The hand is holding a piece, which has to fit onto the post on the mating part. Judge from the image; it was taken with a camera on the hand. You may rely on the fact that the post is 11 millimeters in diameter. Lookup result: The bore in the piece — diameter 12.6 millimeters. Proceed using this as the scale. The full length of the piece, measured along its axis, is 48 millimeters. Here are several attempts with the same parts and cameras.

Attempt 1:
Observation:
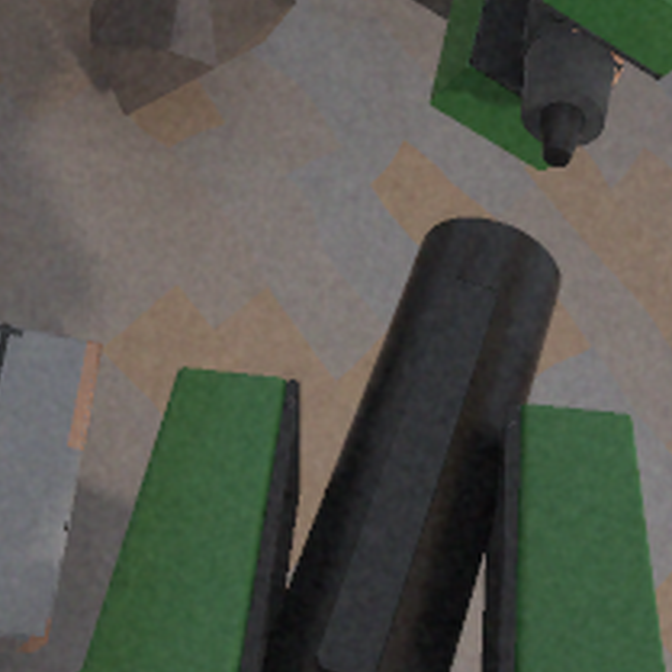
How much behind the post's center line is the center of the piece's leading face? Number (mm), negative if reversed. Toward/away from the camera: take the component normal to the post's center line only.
-6.9
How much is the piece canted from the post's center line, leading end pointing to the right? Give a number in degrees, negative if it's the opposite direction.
7
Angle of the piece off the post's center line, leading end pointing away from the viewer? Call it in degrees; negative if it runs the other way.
0
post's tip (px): (556, 157)
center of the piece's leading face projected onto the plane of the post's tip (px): (518, 108)
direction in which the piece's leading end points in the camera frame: [0.32, -0.64, 0.70]
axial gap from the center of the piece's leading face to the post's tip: 22.8 mm

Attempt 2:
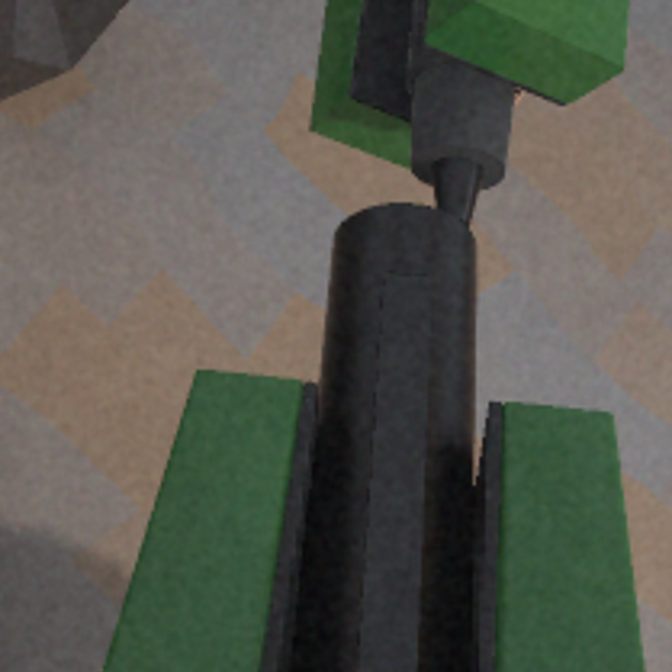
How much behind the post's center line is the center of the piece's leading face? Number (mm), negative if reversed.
0.1
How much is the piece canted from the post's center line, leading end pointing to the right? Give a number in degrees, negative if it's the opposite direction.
-2
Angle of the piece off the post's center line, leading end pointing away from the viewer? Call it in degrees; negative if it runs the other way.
9
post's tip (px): (453, 225)
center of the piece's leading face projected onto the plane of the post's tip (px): (407, 221)
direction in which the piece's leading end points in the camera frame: [0.07, -0.72, 0.69]
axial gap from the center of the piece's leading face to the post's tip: 2.7 mm

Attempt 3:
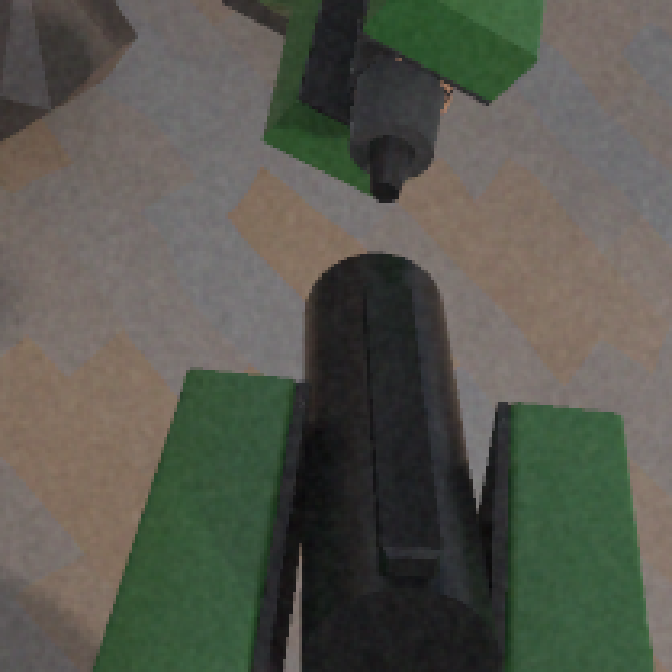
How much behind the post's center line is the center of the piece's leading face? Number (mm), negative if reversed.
0.2
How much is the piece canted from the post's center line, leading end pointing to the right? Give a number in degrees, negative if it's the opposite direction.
-7
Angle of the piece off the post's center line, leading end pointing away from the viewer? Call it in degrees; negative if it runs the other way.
22
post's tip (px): (384, 193)
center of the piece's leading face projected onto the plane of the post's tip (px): (391, 195)
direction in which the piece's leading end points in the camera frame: [-0.03, -0.36, 0.93]
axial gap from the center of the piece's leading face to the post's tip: 16.3 mm
